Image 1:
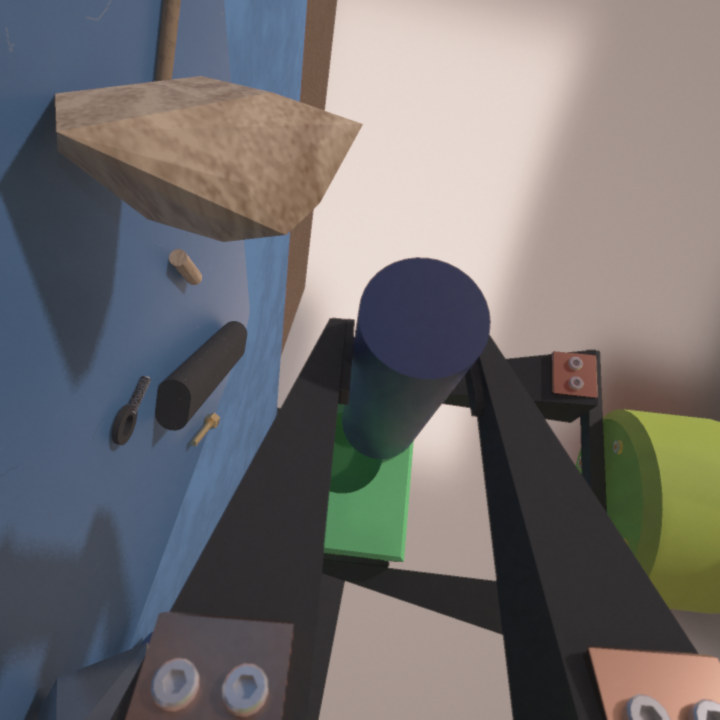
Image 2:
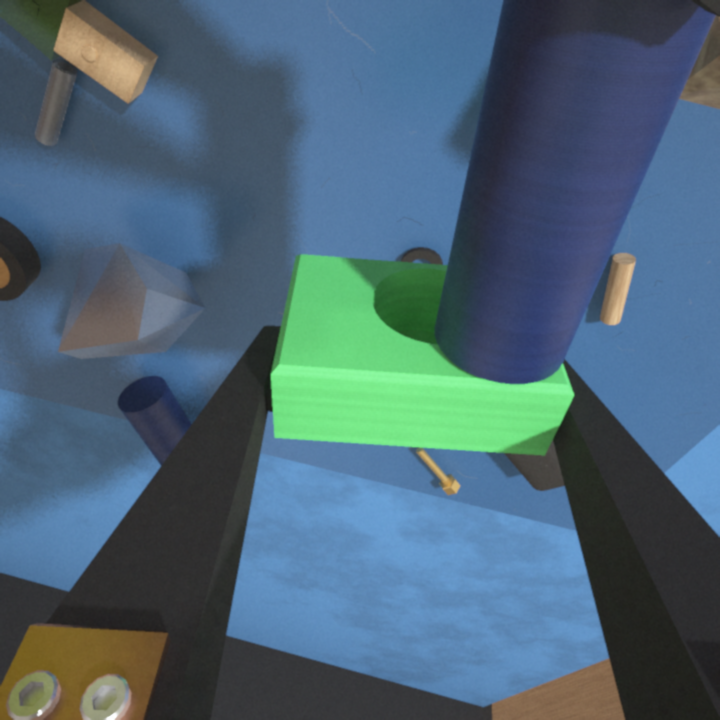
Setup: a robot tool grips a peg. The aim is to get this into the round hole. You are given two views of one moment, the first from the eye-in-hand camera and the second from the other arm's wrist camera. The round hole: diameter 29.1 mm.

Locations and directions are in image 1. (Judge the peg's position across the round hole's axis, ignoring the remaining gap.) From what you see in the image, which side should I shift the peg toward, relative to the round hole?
The left

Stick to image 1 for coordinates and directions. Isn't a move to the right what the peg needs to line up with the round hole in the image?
No

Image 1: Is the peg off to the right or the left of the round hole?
It's off to the right.

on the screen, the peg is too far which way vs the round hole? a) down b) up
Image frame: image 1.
b
